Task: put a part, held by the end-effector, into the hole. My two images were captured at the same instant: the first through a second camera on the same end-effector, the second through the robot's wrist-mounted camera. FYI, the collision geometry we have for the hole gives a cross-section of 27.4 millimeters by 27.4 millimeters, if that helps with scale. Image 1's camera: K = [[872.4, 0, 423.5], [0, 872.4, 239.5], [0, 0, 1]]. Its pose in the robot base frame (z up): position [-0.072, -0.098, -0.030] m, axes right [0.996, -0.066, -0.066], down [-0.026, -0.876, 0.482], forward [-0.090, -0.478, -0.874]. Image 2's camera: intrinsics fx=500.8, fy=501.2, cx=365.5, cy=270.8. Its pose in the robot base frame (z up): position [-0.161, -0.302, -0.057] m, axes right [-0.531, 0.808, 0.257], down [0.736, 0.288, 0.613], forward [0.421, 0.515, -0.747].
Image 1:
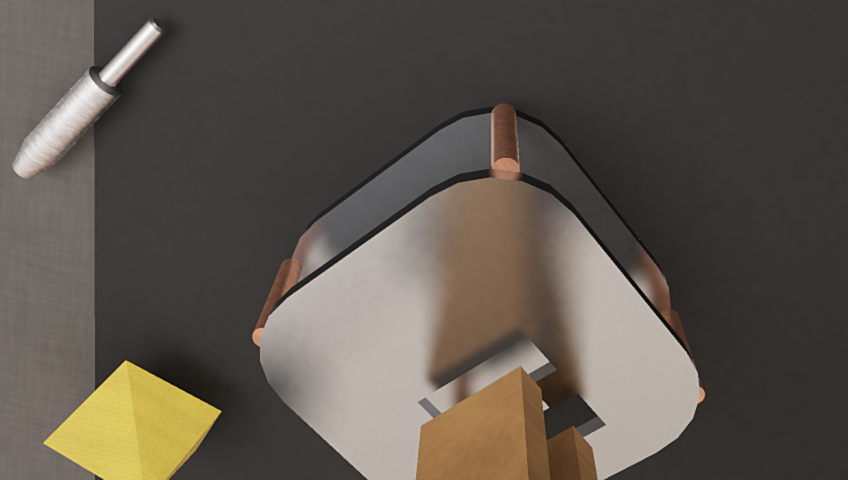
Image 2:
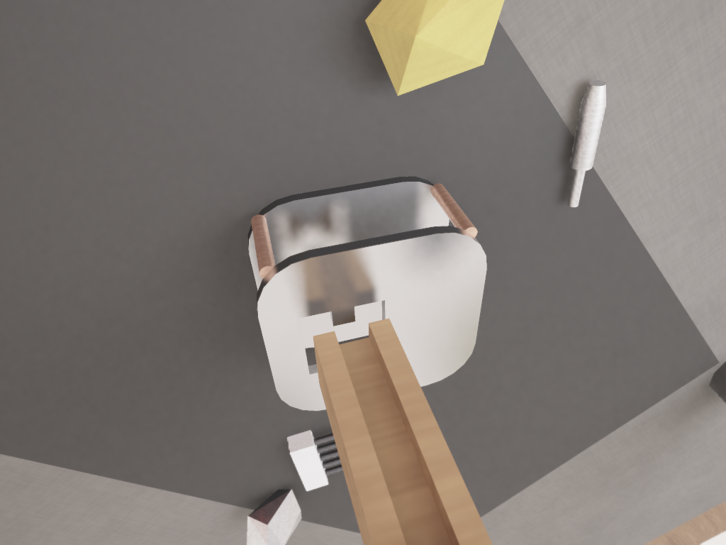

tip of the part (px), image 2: (353,352)
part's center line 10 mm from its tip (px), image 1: (507,471)
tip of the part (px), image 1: (506,436)
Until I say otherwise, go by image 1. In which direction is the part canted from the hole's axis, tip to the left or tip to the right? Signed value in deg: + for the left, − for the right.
1
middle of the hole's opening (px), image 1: (511,413)
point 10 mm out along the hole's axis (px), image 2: (352,361)
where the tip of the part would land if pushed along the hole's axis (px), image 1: (506,413)
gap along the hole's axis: 7.1 mm
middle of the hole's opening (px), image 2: (345,338)
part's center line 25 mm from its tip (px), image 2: (376,418)
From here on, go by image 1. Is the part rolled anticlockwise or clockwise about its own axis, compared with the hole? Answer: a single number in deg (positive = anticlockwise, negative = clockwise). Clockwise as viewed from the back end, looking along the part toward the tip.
-1
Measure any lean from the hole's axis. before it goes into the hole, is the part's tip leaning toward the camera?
no
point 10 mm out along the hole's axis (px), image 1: (512,447)
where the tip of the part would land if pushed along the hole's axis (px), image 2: (347,336)
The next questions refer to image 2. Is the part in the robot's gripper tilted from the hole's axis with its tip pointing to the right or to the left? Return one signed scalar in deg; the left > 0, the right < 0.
1
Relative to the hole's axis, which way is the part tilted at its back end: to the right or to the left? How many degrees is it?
right, 1°
